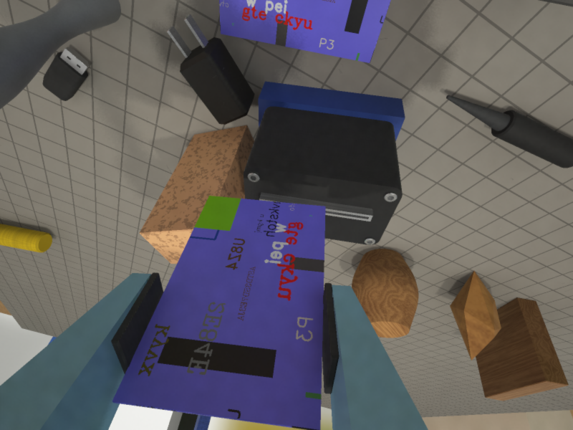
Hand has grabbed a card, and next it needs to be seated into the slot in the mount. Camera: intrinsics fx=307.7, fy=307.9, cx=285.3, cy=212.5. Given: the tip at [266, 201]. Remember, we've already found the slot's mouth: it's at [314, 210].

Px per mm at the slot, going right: 2.0
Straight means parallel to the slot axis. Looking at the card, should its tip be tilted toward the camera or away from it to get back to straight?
toward
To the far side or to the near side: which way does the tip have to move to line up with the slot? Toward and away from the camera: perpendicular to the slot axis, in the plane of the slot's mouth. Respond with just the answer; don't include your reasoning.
Far side
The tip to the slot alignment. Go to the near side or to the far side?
Far side
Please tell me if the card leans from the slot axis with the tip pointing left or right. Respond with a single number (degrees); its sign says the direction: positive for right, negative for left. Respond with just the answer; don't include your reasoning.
-1.3
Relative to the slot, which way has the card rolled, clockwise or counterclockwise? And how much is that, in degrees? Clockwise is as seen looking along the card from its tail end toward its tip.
2.6 deg counterclockwise
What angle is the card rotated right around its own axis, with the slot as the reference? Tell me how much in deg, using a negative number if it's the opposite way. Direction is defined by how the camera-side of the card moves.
-2.6
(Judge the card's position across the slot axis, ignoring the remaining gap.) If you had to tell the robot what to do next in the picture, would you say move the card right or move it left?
I'd say move it right.
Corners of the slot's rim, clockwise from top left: [263, 201], [367, 217], [367, 219], [263, 203]
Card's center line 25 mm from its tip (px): [257, 241]
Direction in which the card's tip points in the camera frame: [0.11, -0.66, 0.74]
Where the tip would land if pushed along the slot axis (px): [270, 185]
